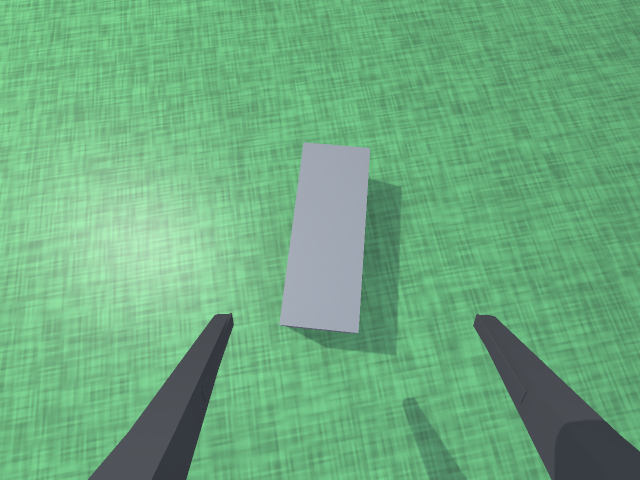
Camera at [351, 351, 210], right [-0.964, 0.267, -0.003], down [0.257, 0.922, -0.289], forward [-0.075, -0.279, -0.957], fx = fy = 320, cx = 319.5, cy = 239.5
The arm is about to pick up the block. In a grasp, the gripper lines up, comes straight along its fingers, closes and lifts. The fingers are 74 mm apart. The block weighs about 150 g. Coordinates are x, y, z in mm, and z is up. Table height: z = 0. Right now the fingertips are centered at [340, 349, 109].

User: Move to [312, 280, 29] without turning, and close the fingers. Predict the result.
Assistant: It's held firmly, and lifts cleanly.

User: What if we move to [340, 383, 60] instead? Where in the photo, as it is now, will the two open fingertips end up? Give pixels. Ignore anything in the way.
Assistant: [278, 404] and [453, 405]

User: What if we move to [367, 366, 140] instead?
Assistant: [70, 437] and [453, 439]
